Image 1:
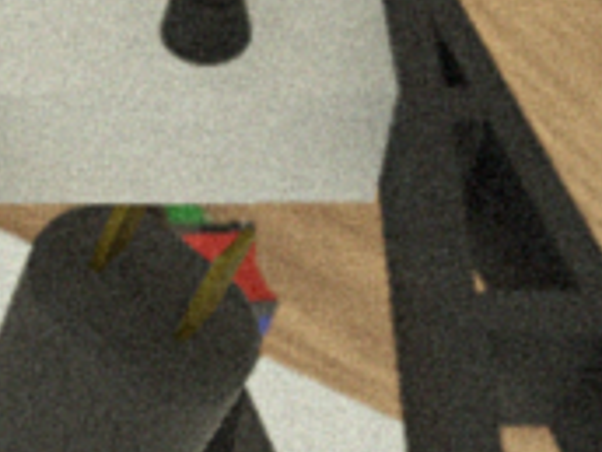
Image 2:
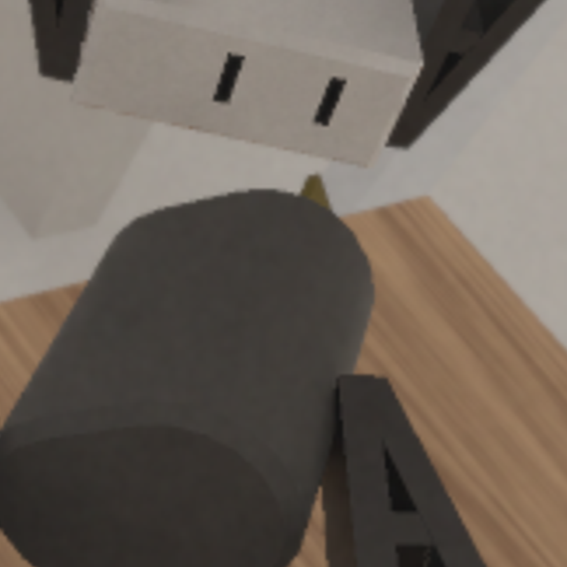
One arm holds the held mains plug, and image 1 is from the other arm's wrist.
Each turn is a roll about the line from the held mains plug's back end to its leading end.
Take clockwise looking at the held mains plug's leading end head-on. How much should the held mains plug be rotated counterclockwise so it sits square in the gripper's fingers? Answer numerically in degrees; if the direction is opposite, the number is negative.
+23
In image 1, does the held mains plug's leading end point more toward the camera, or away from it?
toward
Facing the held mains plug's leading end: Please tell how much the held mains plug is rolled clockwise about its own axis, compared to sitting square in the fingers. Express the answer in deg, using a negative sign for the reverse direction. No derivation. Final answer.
+23
